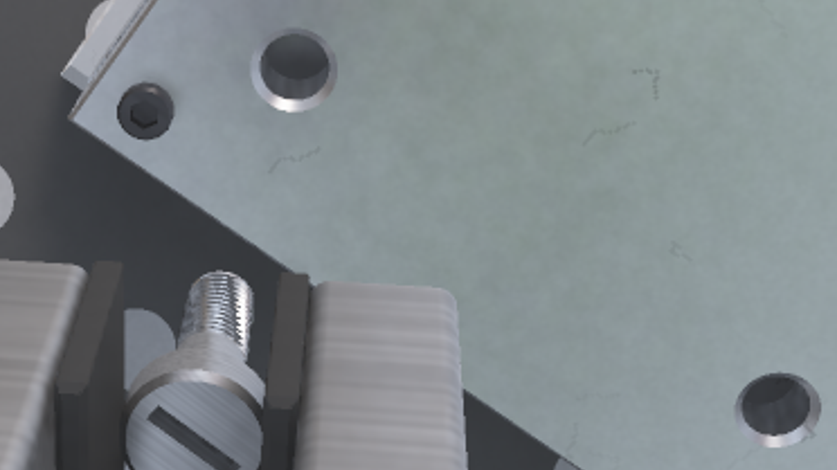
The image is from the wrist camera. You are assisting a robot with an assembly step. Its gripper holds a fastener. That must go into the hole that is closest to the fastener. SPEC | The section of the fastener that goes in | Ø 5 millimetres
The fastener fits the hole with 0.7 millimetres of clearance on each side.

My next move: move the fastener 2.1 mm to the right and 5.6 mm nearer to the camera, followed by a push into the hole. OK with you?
Yes. It's already straight, so go ahead.
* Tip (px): [221, 300]
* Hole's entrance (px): [294, 70]
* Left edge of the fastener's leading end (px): [188, 294]
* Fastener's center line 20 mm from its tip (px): [195, 435]
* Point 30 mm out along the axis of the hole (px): [273, 184]
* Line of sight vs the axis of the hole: 17.3°
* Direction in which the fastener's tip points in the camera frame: [0.10, -0.35, 0.93]
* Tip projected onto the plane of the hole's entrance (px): [260, 121]
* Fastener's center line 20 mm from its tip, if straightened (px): [191, 435]
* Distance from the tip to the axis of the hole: 6.0 mm
